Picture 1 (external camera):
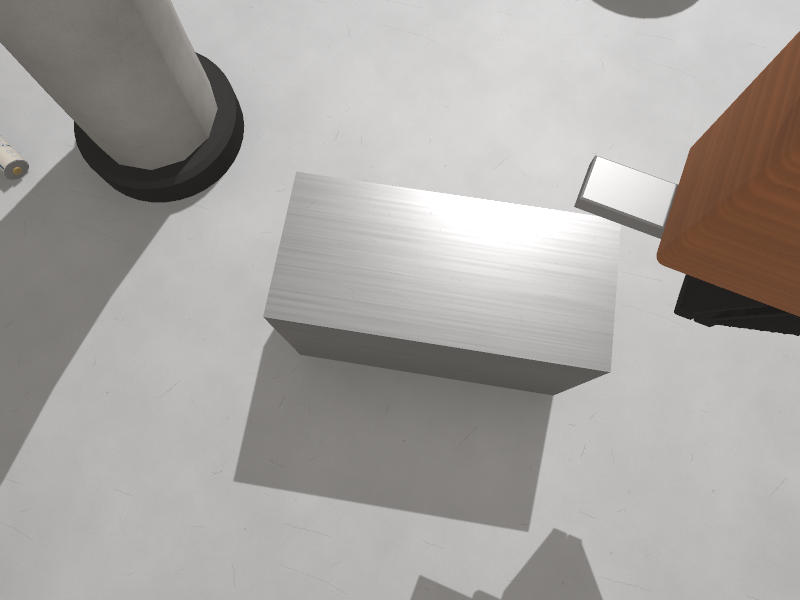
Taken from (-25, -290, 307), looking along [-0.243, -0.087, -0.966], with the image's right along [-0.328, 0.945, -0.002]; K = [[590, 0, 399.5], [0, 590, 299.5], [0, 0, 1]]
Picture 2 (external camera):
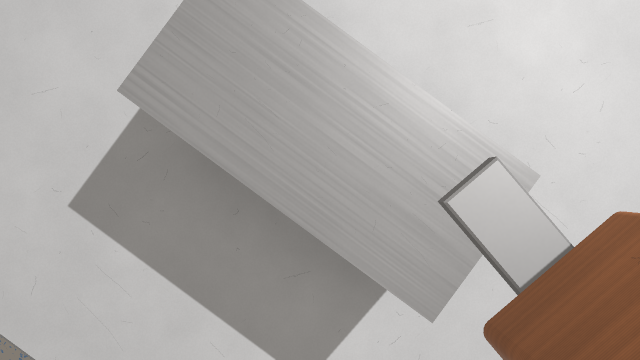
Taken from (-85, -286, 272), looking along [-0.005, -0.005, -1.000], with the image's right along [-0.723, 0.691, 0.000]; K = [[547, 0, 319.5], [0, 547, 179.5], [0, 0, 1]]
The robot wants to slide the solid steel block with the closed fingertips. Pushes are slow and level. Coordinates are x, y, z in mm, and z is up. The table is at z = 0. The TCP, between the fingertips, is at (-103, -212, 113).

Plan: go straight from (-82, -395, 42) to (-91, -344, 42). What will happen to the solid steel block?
It slides along with almost no turn.

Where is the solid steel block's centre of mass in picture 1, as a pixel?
(439, 296)
